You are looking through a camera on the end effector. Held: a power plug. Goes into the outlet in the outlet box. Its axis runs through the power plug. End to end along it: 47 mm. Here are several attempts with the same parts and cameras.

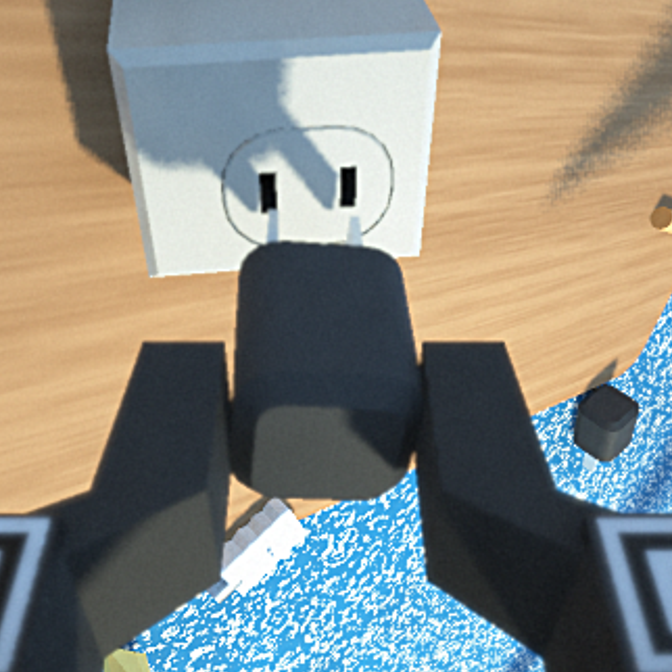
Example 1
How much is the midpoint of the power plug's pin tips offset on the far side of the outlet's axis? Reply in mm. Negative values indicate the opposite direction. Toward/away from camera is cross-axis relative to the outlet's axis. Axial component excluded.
4.3
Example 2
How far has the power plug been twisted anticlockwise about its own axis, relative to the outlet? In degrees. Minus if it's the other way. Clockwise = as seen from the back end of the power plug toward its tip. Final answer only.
-7
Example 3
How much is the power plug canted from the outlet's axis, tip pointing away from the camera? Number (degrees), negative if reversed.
1
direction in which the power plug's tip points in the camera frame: [-0.04, -0.70, 0.71]
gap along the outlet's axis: 4.1 mm

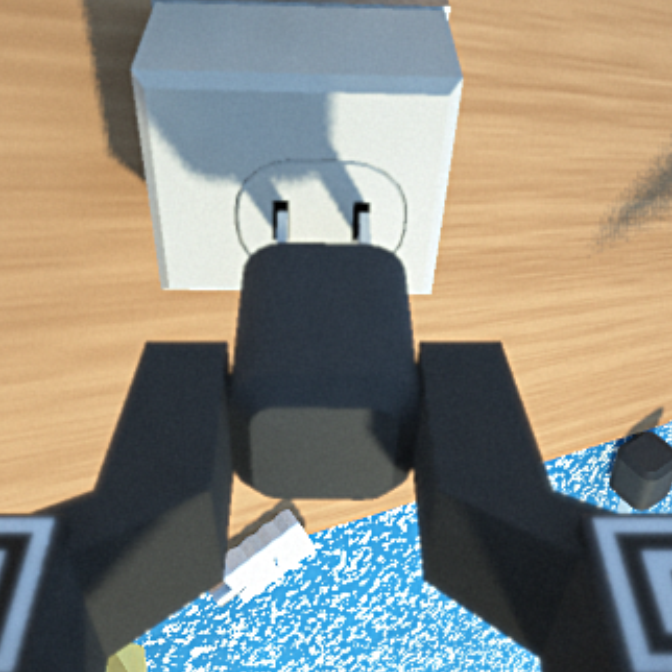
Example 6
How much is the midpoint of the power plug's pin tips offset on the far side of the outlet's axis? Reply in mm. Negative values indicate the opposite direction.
0.4
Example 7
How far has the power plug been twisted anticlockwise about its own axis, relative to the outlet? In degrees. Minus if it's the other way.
0
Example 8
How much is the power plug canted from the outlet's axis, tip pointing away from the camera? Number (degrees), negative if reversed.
0
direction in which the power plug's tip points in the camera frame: [0.00, -0.70, 0.71]
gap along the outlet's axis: 1.2 mm

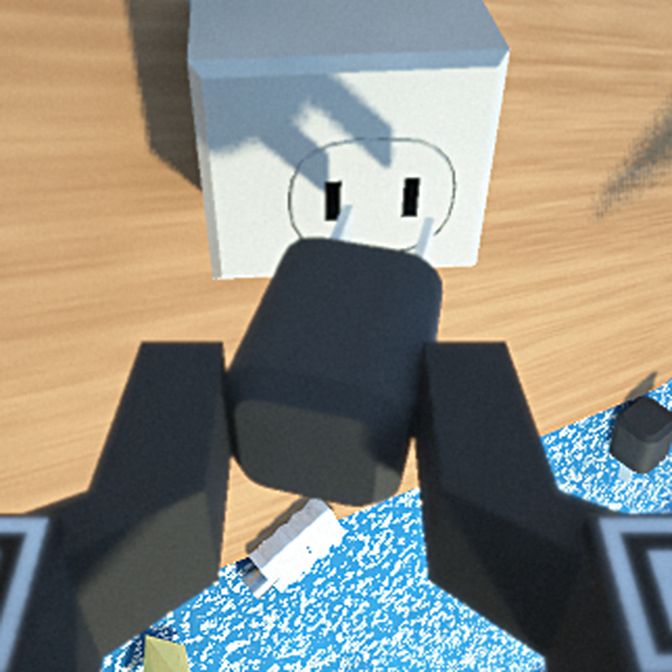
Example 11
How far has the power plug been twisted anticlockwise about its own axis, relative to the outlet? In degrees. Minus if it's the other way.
0
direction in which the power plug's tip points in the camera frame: [0.26, -0.70, 0.66]
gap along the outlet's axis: 7.7 mm

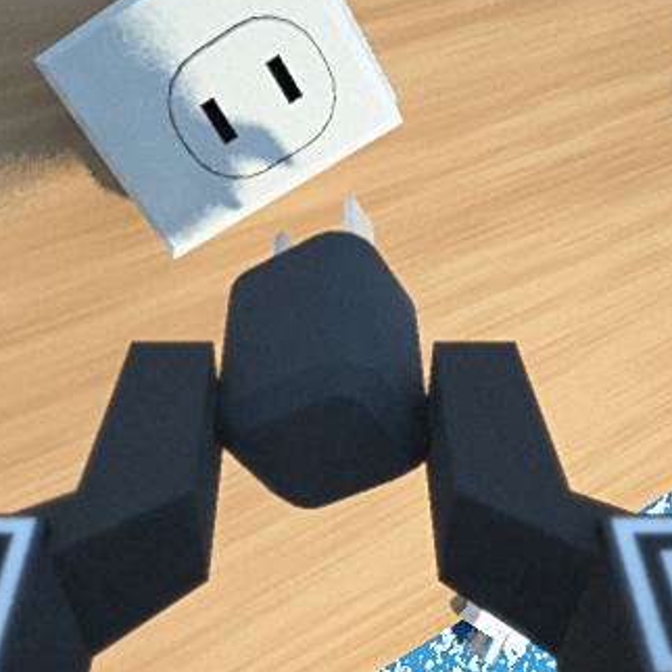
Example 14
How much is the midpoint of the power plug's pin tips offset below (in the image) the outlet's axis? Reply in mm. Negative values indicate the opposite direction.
17.5
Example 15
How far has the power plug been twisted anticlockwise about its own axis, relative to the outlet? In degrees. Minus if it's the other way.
1
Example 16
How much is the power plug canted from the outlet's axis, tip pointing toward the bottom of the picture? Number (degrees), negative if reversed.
-18
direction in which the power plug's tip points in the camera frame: [0.00, -0.70, 0.71]
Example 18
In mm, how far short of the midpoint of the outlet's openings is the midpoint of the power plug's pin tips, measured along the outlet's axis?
Unclear when looking along the axis: about 5 to 20 mm. A side view would settle it.
